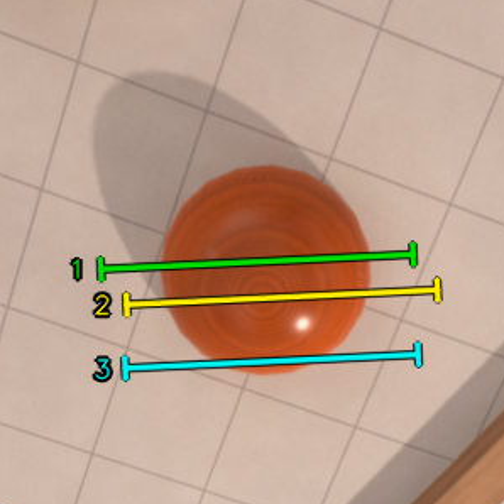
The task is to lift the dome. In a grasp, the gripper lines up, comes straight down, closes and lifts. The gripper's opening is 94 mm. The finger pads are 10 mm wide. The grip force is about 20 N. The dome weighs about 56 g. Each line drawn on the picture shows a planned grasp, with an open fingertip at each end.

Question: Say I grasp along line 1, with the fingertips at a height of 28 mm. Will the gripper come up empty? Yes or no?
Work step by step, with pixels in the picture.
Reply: Open fingertips: (100, 269) and (413, 254)
Way in: clear.
The fingers overlap it by 7 mm from their tips.
They meet a corner or a slope.
That's too steep for friction to hold.
Answer: Yes
